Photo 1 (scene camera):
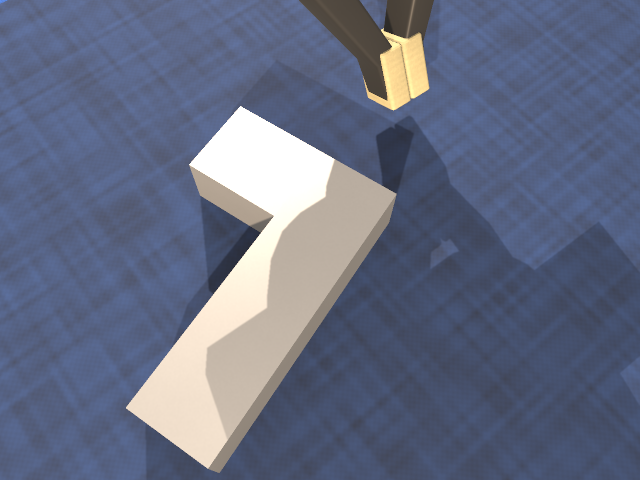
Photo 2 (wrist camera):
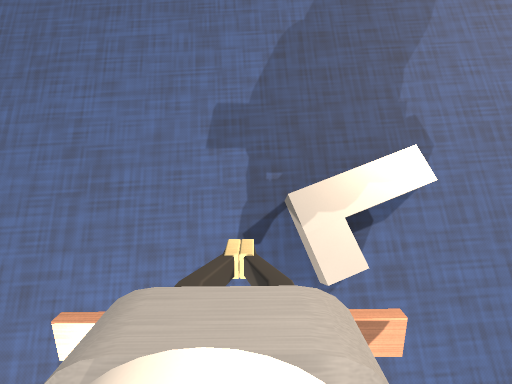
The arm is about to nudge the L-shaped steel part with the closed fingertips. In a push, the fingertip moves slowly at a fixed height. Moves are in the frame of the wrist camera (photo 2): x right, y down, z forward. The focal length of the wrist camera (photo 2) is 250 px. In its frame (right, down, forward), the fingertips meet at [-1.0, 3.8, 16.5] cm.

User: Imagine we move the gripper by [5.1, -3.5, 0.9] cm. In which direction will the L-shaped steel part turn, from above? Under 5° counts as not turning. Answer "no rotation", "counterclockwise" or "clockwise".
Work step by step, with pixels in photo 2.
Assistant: The push goes from [241, 250] to [314, 196].
In photo 2, it goes mostly right.
The center of mass is at [351, 205].
The push's line passes above the center of mass.
Pushing right, above the center of mass, turns it clockwise.
Answer: clockwise
